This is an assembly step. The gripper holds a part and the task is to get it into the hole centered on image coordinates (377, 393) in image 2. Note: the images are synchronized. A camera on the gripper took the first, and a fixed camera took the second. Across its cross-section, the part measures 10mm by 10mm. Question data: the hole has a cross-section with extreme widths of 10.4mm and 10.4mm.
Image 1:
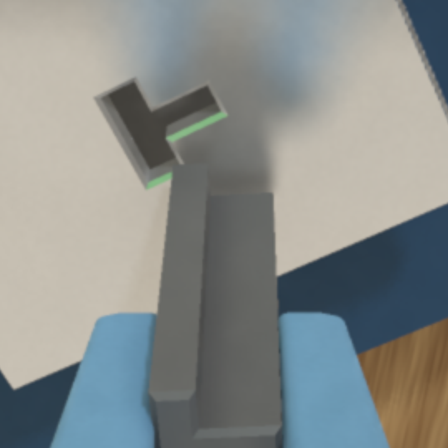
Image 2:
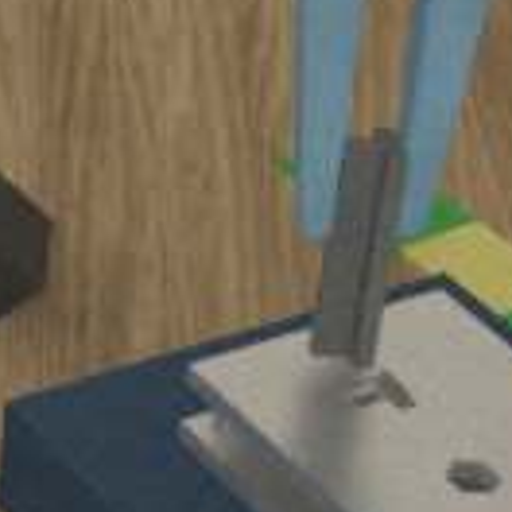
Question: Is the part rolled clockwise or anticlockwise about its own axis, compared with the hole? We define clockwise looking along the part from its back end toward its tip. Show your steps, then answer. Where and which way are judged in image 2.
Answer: Across its tip, its midline runs from (312, 354) to (362, 353)
Matched to the hole, that would run from (317, 359) to (357, 347)
So it's rolled about 23° clockwise
Answer: clockwise

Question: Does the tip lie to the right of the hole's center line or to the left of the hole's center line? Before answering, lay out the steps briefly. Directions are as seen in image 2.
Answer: Tip at (337, 353), hole at (377, 393)
Gap along the axis ≈ 2.5 mm
Pushed straight in, it lands at (335, 365)
Its miss has a component of 46.1 px to the left
Scale that way ≈ 5.83 px/mm
Offset = 46.1 / 5.83 = 7.9 mm
Answer: left

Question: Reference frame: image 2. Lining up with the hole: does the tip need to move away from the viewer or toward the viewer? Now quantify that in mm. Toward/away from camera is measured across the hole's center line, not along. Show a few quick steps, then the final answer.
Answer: Image 2: tip at (337, 353), hole at (377, 393)
Image 1: tip at (225, 205), hole at (168, 121)
Let g be the gap along the axis, d the offset away from image 2's camera, and s the offset to the right in image 2
s ≈ -7.9 mm
In image 2 it looks 5.5 mm out along the axis: 0.82 g + 0.57 d = 5.5
In image 1 it looks 7.7 mm out along the axis: 0.37 g + 0.92 d - 0.15 s = 7.7
Solving: g = 2.5 mm, d = 6.1 mm
Answer: toward, 6.1 mm

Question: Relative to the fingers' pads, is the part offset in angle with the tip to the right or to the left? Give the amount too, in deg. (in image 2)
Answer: left, 1°
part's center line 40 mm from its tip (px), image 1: (218, 418)
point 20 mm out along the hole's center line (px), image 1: (158, 205)
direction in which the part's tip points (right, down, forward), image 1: [0.03, -0.55, 0.84]
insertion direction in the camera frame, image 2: [-0.06, 0.88, 0.47]
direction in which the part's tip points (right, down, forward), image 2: [-0.06, 0.88, 0.47]
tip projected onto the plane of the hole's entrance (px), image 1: (225, 195)
